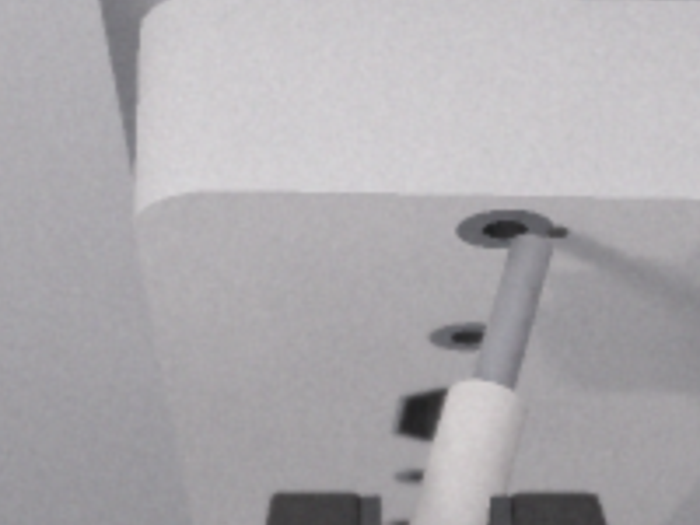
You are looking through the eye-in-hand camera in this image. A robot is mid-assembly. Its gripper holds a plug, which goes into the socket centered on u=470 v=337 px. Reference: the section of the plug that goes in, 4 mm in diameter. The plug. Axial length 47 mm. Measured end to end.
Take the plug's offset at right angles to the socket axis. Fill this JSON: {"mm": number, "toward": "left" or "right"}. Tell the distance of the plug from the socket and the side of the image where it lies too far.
{"mm": 7, "toward": "right"}
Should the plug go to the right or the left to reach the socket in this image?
The left
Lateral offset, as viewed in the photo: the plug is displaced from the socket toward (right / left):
Right
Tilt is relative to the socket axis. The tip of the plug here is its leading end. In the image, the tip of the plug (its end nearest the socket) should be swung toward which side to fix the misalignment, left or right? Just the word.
left
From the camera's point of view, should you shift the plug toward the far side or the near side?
The far side
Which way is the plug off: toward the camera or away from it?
Toward the camera, 30 mm.
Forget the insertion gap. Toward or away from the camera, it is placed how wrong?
Too much toward the camera
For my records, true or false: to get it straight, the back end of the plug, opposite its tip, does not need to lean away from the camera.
False
